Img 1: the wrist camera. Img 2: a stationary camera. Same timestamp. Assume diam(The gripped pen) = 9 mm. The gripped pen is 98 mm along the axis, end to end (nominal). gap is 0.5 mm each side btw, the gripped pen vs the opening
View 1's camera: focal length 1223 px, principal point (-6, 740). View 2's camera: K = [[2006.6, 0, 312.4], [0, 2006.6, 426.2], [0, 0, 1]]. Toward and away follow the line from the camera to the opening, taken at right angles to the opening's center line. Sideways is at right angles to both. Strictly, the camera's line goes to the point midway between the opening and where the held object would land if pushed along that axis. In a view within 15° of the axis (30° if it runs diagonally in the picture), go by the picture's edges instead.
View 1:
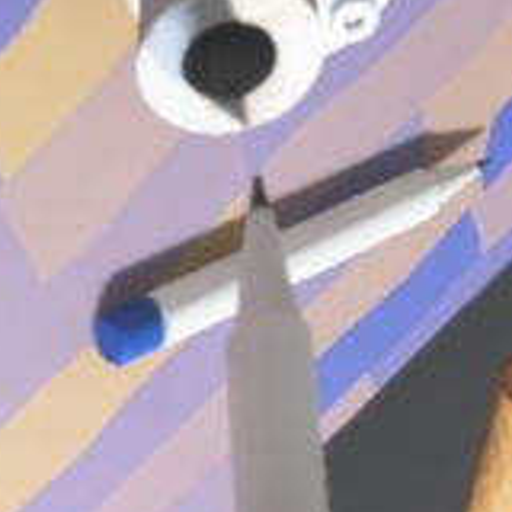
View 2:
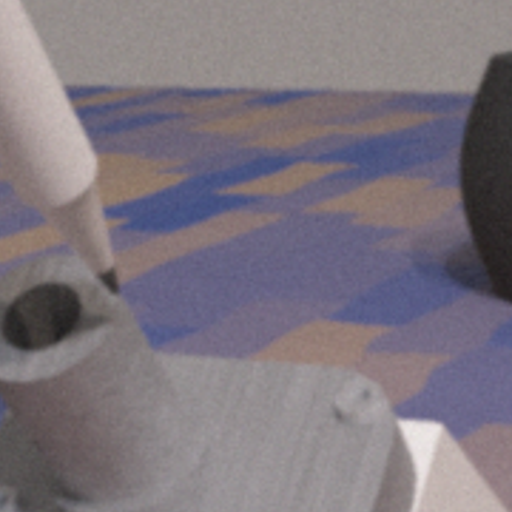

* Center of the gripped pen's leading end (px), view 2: (116, 292)
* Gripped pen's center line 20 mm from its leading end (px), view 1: (268, 340)
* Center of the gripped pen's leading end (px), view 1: (257, 176)
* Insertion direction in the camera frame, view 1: [0.02, -0.95, 0.30]
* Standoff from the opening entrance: 0.005 m

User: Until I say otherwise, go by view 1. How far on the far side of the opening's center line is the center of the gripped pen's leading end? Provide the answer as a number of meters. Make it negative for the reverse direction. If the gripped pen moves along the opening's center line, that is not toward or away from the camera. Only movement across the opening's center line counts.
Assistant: 0.011

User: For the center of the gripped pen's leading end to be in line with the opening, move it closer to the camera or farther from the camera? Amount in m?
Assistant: 0.011 m closer

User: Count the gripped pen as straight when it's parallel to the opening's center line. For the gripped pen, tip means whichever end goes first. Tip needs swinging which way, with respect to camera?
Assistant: Away from the camera.

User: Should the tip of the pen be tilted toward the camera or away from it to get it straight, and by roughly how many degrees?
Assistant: Away from the camera, 3°
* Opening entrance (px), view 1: (229, 62)
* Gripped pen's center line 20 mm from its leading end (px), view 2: (55, 173)
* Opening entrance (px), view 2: (41, 316)
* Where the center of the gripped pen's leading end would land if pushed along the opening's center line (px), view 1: (255, 141)
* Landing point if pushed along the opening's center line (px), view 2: (131, 317)
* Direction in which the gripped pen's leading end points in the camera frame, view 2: [0.23, 0.55, 0.80]

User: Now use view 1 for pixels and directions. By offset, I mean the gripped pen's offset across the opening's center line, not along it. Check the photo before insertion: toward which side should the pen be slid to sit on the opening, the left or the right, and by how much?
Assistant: The left, 2 mm

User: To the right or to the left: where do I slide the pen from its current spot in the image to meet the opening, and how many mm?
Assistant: To the left, 2 mm
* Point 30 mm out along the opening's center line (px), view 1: (241, 314)

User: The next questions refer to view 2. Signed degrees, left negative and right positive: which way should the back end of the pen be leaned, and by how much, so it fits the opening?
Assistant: -2°

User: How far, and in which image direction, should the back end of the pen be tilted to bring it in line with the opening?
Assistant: 2° to the left
